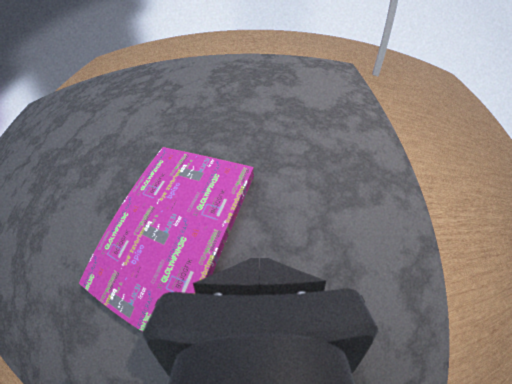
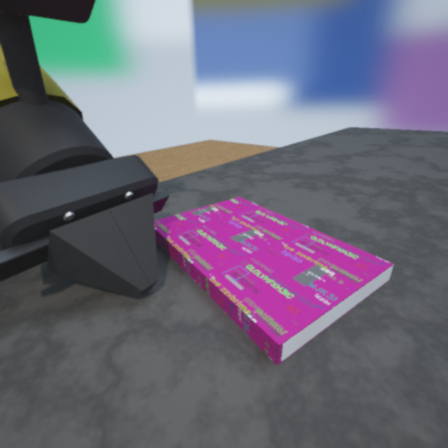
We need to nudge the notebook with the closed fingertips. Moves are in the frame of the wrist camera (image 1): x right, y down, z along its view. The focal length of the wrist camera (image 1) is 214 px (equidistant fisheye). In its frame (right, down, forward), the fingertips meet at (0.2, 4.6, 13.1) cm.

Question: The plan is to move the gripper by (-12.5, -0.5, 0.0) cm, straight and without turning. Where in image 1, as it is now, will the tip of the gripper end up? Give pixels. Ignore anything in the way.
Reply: (97, 245)

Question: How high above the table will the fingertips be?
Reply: 1.1 cm

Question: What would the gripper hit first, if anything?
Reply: The notebook
